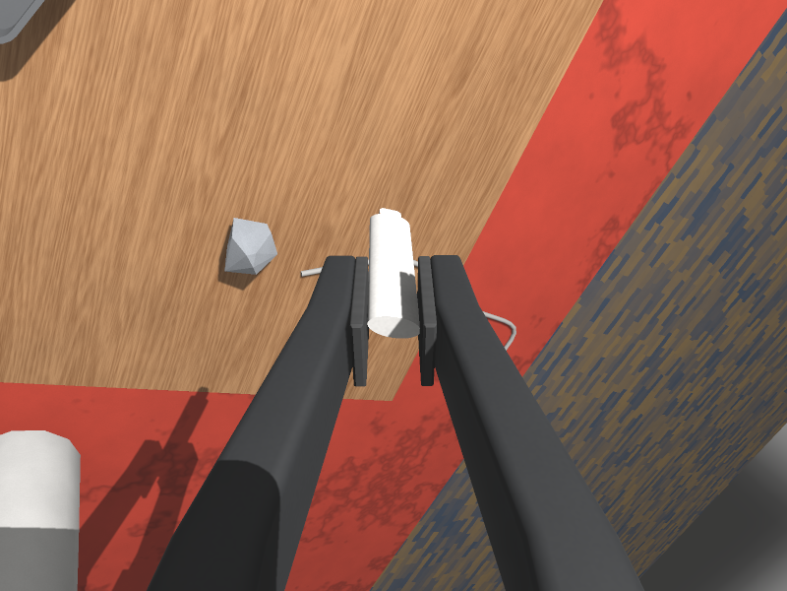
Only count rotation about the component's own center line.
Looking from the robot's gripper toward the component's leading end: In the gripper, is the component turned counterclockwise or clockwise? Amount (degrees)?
Clockwise, 14.1°

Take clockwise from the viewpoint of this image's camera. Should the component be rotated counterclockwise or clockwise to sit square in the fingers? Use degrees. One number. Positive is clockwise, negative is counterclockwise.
-14.1

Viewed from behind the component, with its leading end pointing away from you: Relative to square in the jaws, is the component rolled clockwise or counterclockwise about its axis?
Clockwise

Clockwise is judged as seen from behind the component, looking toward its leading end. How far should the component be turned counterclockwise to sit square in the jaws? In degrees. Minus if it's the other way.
14.1
